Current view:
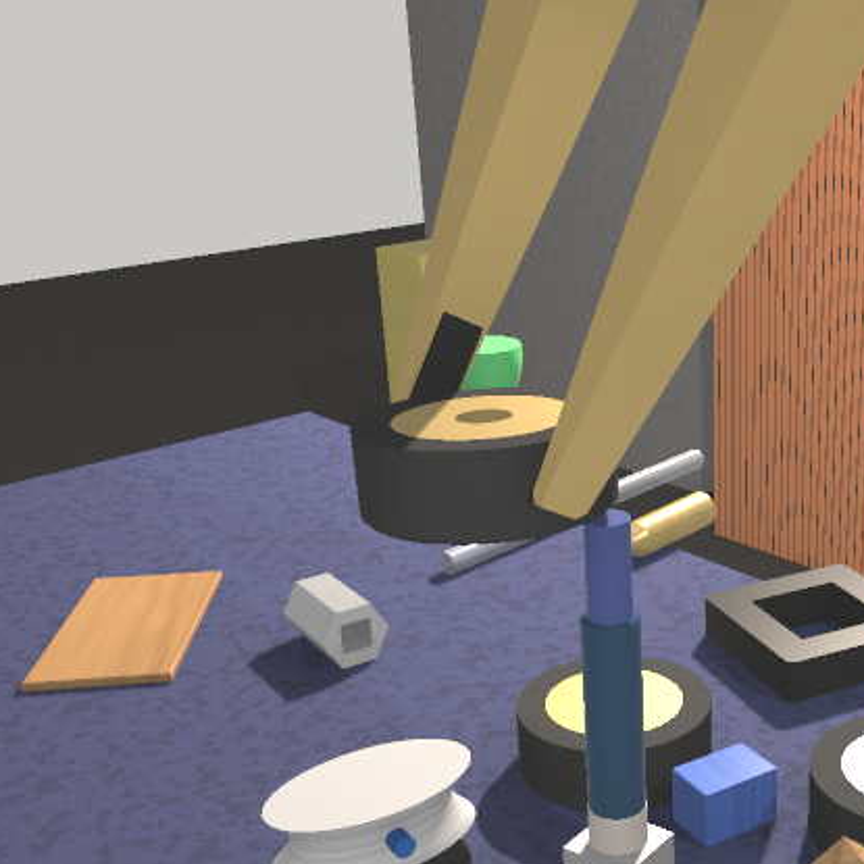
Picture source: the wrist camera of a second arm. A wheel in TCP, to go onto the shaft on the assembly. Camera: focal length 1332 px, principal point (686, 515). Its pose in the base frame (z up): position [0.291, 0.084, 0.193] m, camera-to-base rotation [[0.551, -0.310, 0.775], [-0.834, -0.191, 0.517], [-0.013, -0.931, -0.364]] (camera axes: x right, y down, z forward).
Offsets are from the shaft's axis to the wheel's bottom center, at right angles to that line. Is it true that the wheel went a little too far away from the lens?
Yes

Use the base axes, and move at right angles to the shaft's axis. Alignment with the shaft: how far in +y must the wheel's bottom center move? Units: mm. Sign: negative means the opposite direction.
-20.7

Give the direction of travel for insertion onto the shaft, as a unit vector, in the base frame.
[0.00, 0.00, -1.00]

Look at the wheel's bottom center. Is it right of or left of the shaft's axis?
left

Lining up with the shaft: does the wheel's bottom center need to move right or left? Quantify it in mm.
23.1 mm right

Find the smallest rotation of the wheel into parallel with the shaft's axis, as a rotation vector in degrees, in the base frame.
[3, -2, 0]

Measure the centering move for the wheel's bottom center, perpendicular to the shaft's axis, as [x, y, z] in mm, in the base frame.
[11.2, -20.7, 0.0]

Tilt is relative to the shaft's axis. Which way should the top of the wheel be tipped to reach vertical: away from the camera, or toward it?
toward
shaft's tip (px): (606, 517)
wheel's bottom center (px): (491, 503)
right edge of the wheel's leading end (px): (618, 494)
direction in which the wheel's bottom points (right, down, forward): [0.04, 0.95, 0.31]
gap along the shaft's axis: 2.5 mm
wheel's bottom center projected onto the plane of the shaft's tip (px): (492, 515)
